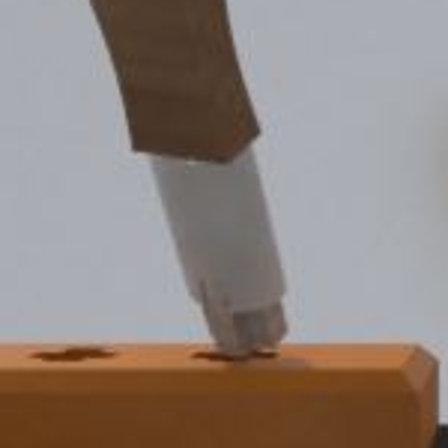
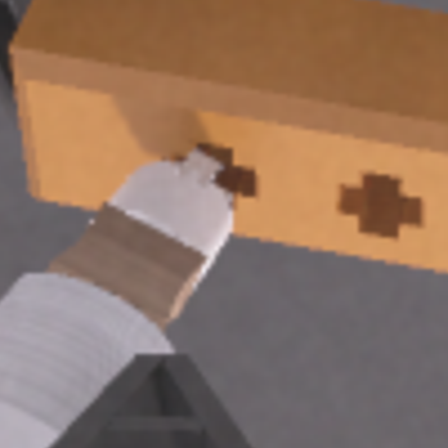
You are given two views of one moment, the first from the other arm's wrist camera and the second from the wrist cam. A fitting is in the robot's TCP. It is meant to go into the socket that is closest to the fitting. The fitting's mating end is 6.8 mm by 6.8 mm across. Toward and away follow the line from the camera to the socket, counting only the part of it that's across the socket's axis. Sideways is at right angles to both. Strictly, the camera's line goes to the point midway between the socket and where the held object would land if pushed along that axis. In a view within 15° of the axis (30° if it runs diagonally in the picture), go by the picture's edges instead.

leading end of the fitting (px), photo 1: [250, 335]
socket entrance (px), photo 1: [235, 354]
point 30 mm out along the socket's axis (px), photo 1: [216, 15]
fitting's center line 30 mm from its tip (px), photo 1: [165, 25]
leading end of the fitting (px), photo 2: [192, 188]
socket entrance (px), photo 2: [213, 176]
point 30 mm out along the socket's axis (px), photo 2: [112, 438]
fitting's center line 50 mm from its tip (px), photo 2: [37, 401]
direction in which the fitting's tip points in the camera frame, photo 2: [0.02, -0.35, 0.94]
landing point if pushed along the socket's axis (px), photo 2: [197, 174]
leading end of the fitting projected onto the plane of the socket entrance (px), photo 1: [251, 354]
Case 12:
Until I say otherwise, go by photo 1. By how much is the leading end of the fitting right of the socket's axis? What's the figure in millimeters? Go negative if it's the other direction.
1.4
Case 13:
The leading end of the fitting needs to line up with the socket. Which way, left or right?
left
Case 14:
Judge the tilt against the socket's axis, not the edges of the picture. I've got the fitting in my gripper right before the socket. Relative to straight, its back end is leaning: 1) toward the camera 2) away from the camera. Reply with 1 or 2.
1
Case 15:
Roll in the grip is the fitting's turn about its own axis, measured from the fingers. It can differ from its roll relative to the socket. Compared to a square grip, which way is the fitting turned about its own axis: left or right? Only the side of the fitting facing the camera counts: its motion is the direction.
left
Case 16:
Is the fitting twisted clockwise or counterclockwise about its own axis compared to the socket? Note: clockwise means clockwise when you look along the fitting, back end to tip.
clockwise
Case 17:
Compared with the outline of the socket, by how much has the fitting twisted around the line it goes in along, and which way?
Clockwise, 21°.
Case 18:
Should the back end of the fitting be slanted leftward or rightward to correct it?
It should be slanted rightward.
